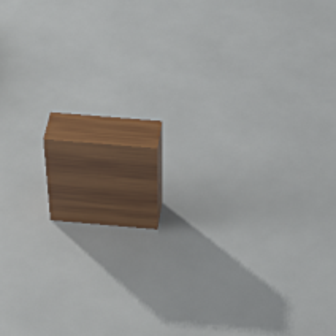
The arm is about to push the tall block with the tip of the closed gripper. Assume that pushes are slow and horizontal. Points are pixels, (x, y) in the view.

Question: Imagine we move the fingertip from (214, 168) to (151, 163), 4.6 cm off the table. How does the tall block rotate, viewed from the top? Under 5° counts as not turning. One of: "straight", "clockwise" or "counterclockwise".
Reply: straight
